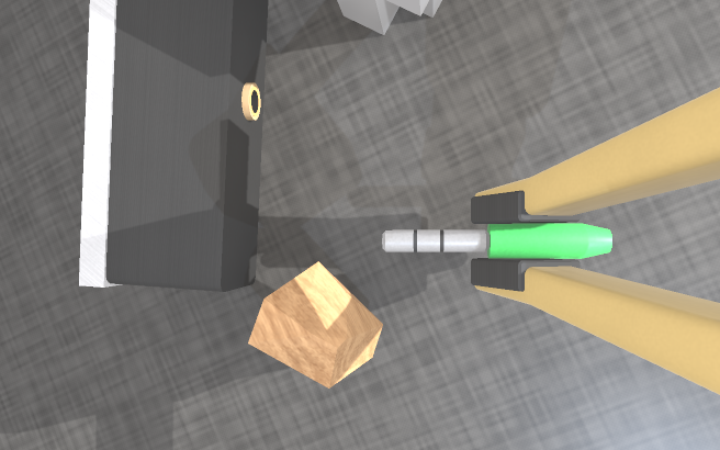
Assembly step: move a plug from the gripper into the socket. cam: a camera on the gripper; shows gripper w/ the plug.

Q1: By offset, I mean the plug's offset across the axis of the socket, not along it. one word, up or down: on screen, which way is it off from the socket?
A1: down

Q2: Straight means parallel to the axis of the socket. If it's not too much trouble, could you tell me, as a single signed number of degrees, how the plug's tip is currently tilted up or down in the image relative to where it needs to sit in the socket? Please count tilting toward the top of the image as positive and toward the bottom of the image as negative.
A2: -3°

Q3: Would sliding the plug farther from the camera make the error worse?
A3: No
